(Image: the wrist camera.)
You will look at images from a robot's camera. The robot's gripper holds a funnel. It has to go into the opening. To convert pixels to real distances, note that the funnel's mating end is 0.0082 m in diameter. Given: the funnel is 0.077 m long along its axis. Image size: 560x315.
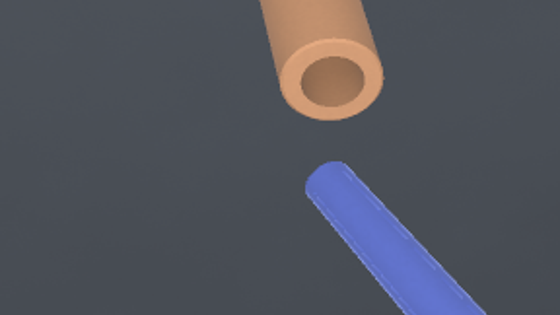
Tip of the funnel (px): (327, 180)
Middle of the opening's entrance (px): (333, 82)
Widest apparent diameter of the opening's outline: 64 px
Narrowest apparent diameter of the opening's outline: 50 px
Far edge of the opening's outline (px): (339, 106)
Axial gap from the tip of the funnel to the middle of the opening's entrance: 2.48 cm
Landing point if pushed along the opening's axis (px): (299, 70)

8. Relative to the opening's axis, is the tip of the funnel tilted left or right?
Left

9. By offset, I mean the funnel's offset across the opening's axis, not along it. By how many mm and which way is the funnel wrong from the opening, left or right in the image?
4.3 mm left

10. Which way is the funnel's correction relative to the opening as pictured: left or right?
Right

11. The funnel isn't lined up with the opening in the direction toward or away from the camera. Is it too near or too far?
Too near

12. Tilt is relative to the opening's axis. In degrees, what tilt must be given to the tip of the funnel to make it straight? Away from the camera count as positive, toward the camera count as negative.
+7.3°

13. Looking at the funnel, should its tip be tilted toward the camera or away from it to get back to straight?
away
